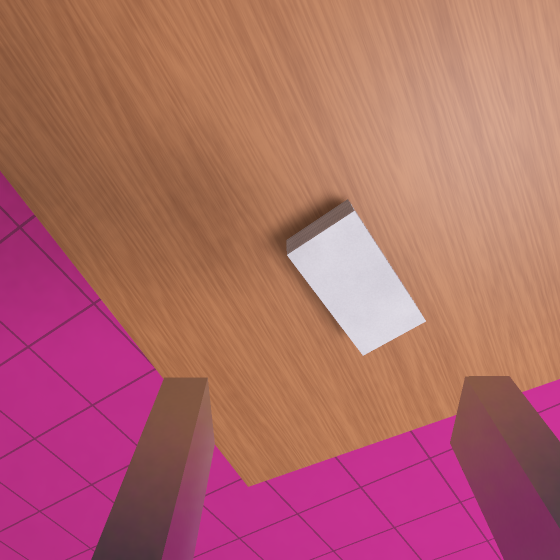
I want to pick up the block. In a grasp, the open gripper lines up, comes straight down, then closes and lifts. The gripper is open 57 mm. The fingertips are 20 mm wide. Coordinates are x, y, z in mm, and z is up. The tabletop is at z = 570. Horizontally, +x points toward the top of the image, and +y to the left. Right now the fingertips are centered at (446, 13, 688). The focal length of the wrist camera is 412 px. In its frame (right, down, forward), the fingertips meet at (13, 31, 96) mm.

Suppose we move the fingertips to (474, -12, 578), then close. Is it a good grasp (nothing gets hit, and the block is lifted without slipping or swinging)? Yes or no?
No

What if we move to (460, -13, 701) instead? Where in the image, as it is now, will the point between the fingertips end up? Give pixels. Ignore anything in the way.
(487, 407)

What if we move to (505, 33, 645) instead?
(253, 123)

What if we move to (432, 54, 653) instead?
(194, 367)

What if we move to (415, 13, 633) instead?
(313, 371)
